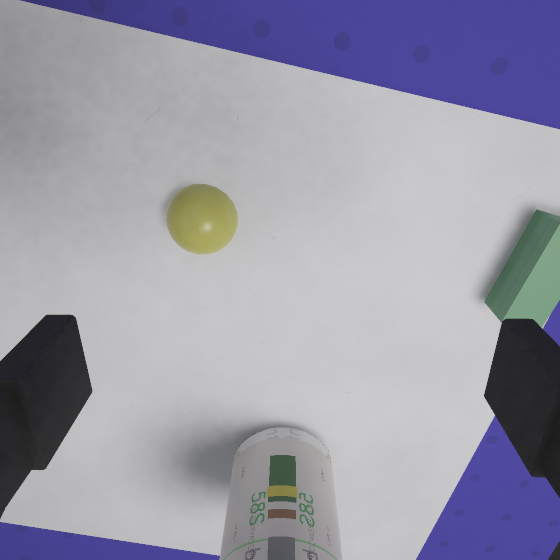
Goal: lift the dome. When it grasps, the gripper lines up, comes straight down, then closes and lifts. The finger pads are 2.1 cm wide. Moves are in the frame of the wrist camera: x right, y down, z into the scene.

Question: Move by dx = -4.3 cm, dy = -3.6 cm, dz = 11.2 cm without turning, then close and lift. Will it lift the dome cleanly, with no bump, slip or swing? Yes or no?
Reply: No

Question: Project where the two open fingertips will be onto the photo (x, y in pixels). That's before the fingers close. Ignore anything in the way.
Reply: (97, 246) and (300, 247)
